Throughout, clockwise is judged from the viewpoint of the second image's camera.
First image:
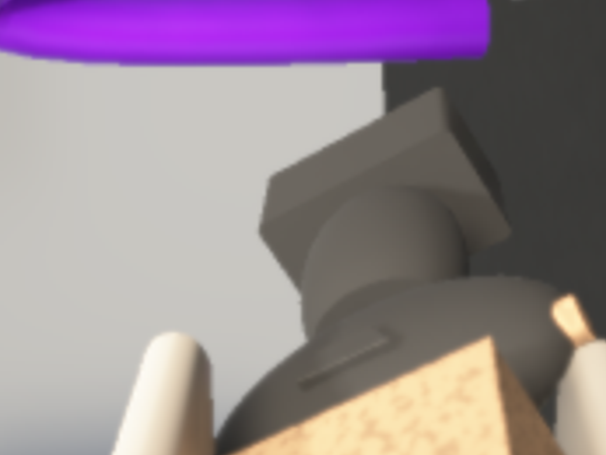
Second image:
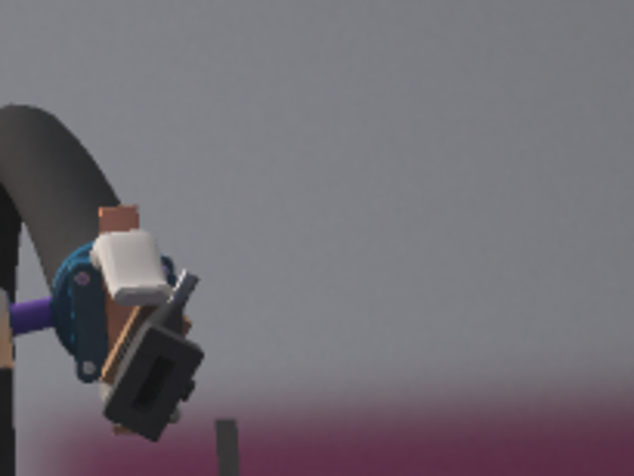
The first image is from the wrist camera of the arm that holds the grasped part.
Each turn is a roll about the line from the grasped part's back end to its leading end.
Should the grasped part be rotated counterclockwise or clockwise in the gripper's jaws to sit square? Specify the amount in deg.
counterclockwise, 30.7°

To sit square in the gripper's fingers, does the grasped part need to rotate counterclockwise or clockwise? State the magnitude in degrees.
counterclockwise, 30.7°
